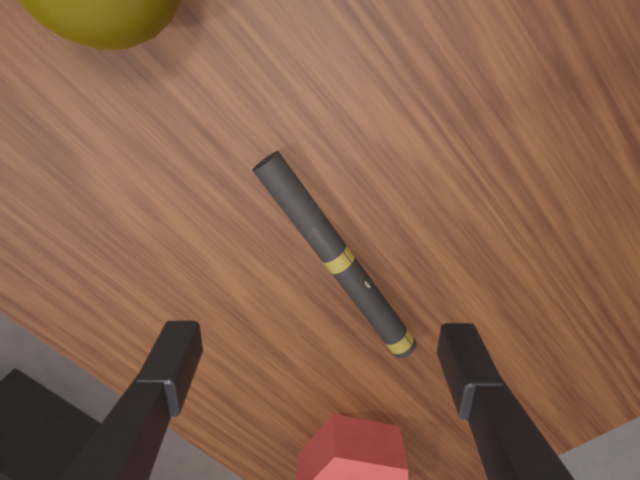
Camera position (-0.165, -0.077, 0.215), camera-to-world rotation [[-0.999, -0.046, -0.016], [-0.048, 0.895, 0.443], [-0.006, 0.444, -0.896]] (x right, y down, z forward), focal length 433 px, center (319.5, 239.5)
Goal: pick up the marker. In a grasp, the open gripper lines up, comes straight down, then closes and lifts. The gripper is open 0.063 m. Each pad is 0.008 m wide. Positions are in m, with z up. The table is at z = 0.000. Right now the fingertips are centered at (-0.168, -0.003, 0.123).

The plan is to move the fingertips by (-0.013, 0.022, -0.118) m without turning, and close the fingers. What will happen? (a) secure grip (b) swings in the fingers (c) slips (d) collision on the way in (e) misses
a
